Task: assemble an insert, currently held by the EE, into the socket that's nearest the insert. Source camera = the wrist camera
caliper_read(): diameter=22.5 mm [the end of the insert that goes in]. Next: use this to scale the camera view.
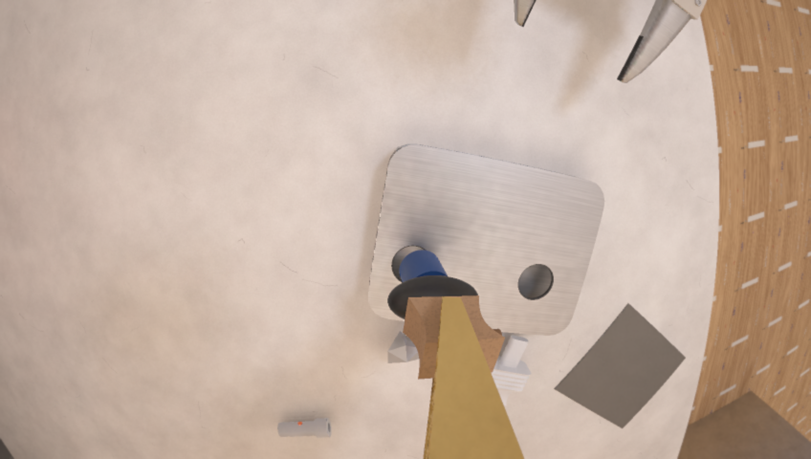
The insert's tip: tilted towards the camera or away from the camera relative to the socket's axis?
Towards
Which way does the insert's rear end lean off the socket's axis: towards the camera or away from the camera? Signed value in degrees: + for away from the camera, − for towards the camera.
14
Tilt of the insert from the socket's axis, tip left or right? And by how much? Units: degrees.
Left, 6 degrees
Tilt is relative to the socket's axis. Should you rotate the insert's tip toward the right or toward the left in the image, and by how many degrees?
Toward the right, 6°
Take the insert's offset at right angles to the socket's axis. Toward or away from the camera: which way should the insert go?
Away from the camera
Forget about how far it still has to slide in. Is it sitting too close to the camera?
Yes
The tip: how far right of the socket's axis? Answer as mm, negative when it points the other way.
3.4
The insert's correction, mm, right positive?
-3.4 mm
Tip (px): (418, 266)
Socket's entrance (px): (412, 265)
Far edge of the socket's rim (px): (416, 283)
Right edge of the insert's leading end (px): (436, 261)
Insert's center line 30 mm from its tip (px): (433, 298)
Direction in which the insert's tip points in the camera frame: [-0.21, -0.43, 0.88]
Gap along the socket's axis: 12.9 mm
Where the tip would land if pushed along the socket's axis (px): (416, 258)
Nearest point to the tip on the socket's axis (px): (413, 273)
